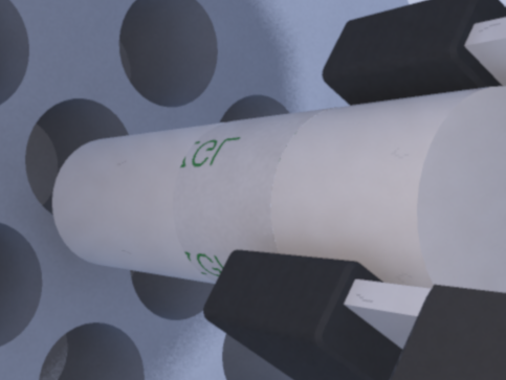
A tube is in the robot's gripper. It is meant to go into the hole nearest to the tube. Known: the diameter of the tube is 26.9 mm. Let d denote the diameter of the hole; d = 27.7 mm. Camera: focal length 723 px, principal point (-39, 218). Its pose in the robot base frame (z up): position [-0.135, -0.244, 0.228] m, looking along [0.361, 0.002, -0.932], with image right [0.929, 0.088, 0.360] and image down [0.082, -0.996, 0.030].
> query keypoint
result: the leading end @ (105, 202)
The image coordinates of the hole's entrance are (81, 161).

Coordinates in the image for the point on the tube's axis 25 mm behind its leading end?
(181, 203)

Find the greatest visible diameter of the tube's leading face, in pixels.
113

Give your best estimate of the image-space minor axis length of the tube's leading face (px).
96

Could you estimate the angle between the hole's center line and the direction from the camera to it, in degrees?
31

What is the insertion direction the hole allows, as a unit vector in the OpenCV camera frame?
[-0.36, -0.03, 0.93]

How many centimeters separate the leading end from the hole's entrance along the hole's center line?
0.71 cm

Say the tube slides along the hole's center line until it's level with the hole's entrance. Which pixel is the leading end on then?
(88, 201)

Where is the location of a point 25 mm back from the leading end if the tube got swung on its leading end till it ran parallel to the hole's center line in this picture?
(180, 203)

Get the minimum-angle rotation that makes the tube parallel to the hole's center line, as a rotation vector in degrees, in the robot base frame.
[0, 0, 0]

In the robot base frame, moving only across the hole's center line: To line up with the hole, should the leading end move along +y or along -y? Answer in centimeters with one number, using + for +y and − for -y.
0.89

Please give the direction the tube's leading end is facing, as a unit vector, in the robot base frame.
[-0.01, 0.00, -1.00]

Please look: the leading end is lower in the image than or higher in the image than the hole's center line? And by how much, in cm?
0.91 cm lower

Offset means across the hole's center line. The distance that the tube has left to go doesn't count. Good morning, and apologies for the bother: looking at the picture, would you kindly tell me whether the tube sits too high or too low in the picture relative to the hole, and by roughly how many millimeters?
Too low, by 9.1 mm

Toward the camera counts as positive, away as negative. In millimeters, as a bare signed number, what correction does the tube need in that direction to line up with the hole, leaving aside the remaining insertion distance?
1.5

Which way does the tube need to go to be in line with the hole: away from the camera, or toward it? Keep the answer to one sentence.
It needs to go toward the camera.

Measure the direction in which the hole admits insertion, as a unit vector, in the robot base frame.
[0.00, 0.00, -1.00]
